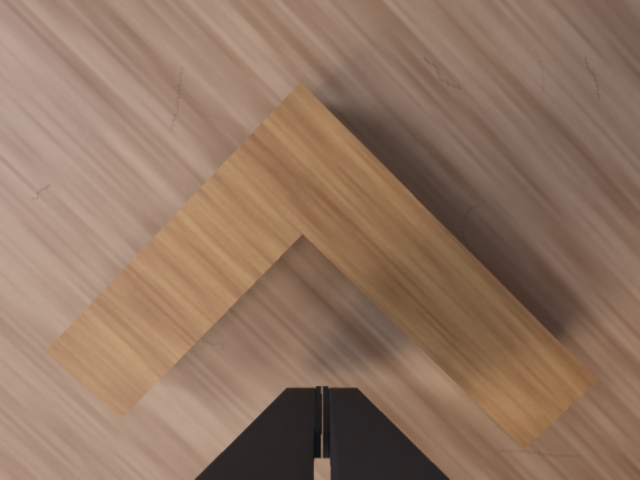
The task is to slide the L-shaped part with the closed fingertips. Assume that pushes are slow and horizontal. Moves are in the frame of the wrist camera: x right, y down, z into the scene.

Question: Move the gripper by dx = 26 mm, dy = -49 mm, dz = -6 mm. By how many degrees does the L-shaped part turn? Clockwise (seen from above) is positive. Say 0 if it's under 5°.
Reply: -33
